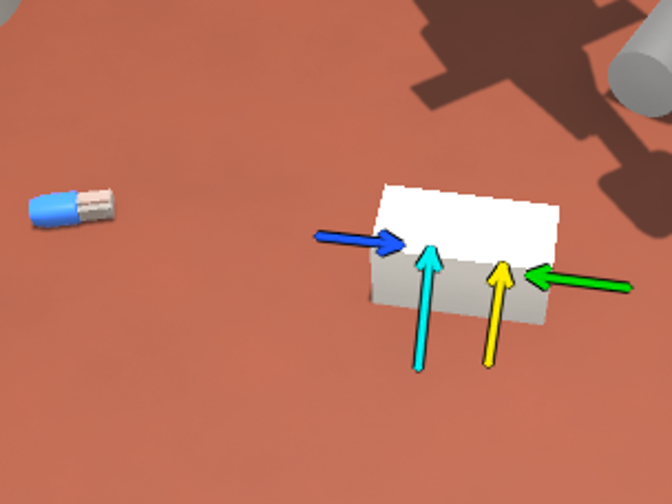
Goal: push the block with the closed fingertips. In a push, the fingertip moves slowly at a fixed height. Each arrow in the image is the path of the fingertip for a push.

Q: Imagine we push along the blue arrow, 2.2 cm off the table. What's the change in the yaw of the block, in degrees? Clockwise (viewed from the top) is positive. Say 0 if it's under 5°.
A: 0
